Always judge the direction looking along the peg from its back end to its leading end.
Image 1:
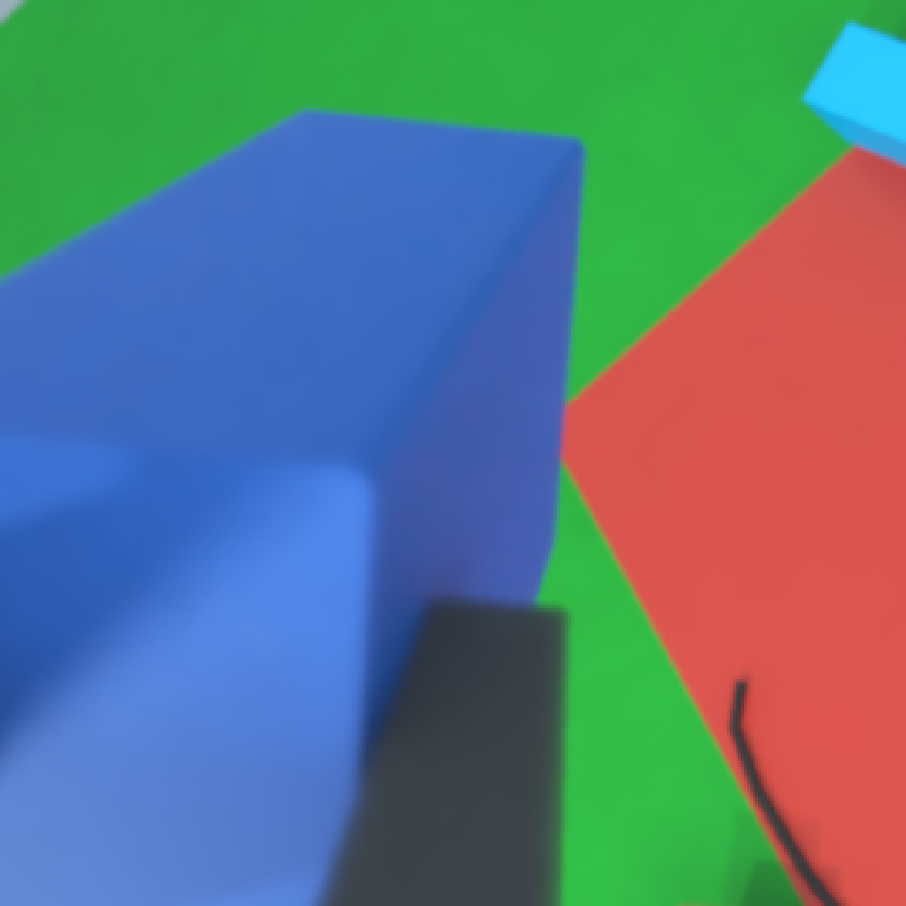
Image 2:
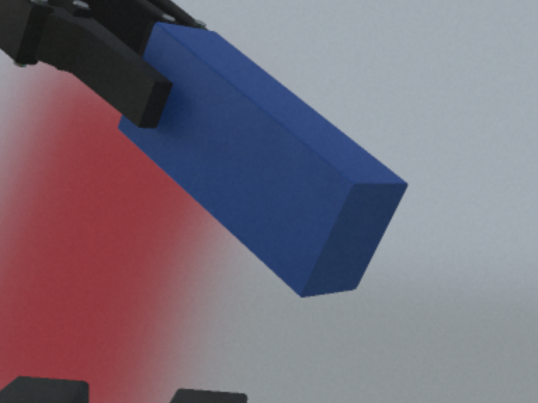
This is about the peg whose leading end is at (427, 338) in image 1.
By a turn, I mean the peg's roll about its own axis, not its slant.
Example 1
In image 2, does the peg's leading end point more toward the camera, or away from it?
Toward
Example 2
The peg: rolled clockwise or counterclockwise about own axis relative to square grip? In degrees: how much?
0 deg
